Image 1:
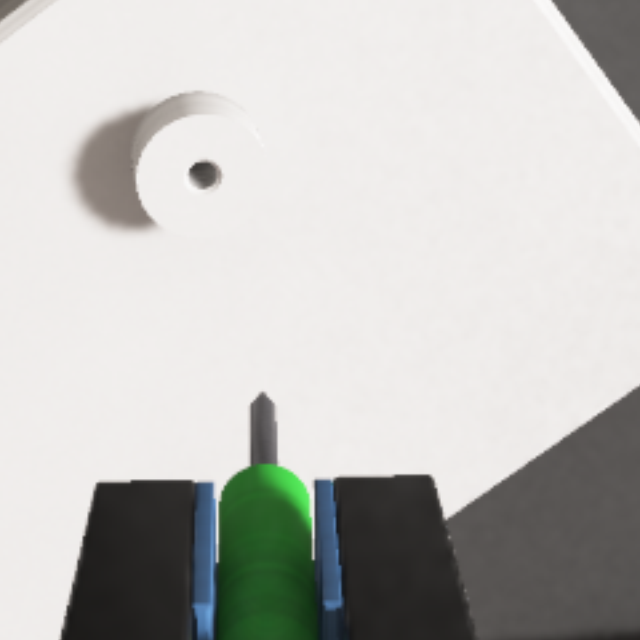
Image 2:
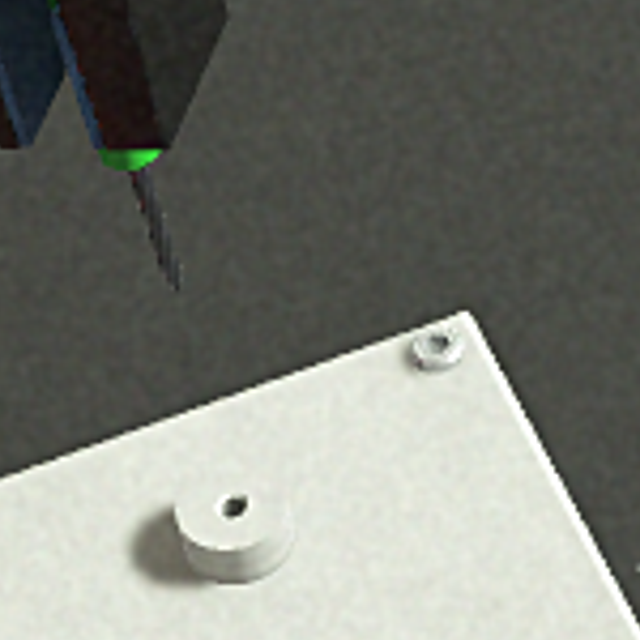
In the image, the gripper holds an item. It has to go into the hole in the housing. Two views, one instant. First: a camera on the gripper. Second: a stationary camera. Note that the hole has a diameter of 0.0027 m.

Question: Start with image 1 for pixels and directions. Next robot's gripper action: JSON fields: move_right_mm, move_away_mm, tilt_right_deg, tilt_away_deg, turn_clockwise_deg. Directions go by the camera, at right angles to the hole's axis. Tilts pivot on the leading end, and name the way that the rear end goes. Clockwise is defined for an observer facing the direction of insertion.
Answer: {"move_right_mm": 0.1, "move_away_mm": -2.7, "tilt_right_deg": 6, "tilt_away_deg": 6, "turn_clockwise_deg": 0}

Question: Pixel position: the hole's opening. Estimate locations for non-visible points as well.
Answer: (202, 176)

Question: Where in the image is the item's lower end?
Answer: (262, 393)

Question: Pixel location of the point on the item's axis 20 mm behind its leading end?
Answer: (265, 514)

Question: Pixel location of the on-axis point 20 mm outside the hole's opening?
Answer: (229, 270)

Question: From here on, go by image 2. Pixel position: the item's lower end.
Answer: (178, 291)

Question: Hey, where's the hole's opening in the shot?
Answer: (231, 505)

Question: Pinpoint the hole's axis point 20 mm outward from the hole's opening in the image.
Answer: (204, 379)

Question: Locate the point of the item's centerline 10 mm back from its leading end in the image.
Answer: (153, 215)

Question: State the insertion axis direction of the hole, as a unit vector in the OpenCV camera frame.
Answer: [0.09, 0.65, 0.76]

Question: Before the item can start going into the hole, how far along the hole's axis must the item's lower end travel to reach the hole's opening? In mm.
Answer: 36.4 mm

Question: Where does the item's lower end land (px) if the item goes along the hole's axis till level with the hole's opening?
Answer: (229, 525)

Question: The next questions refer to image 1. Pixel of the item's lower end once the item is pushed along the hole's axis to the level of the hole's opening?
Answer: (209, 203)

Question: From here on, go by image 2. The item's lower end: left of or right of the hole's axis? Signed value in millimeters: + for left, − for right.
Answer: 0.6

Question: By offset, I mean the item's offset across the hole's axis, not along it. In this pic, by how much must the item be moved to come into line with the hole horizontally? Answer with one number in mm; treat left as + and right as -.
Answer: -0.6 mm
